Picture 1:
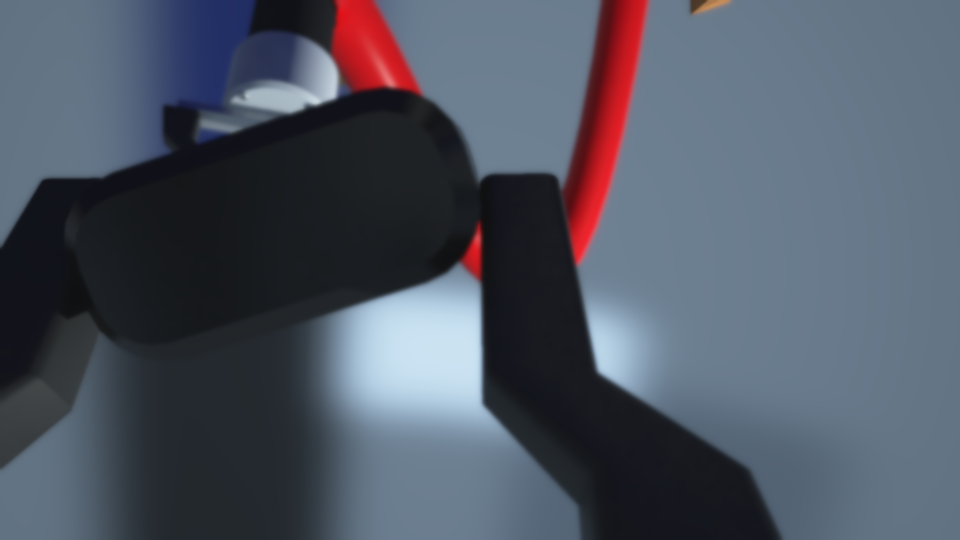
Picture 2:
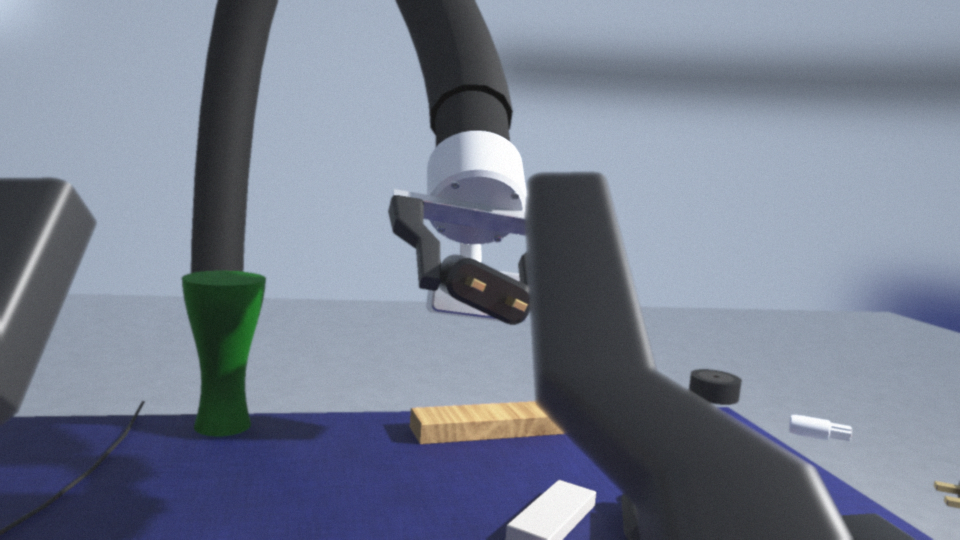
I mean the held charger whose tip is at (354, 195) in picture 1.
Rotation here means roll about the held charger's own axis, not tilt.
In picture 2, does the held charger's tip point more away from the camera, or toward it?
toward
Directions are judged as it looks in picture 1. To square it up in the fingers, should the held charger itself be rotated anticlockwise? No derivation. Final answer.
no
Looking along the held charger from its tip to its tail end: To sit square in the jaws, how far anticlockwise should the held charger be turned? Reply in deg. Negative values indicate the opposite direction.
+17
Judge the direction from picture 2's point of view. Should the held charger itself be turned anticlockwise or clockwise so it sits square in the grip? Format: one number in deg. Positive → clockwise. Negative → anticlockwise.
-17
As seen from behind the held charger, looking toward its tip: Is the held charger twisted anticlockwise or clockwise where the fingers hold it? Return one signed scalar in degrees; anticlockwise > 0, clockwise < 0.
+17
